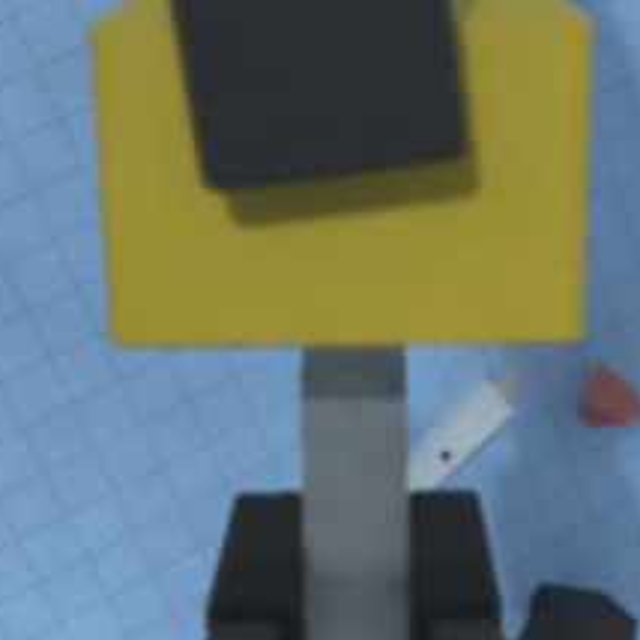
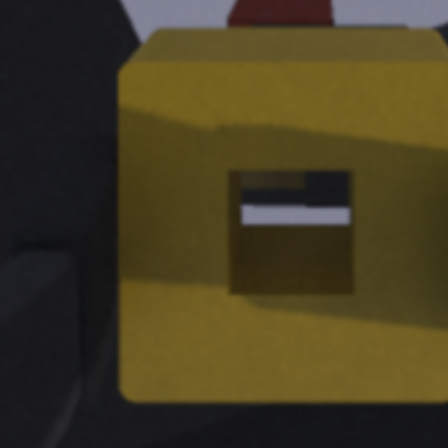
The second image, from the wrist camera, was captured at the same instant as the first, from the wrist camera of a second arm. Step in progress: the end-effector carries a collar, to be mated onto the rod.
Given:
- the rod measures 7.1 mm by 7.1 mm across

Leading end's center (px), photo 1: (349, 277)
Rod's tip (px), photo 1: (353, 355)
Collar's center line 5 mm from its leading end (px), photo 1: (348, 203)
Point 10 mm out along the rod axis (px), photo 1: (351, 214)
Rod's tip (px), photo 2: (268, 152)
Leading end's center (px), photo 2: (295, 171)
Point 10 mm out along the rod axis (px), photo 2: (264, 179)
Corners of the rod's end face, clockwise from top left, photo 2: (232, 116), (304, 116), (304, 188), (232, 188)
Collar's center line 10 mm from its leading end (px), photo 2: (293, 202)
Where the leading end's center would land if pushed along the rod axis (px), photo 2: (296, 154)
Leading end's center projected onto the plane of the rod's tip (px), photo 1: (350, 370)
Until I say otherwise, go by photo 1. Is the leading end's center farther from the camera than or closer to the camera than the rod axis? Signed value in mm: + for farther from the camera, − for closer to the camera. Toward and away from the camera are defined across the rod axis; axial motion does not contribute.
-2.8
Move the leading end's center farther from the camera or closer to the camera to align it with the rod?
Farther
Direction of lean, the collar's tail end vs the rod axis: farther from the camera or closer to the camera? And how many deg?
0 degrees
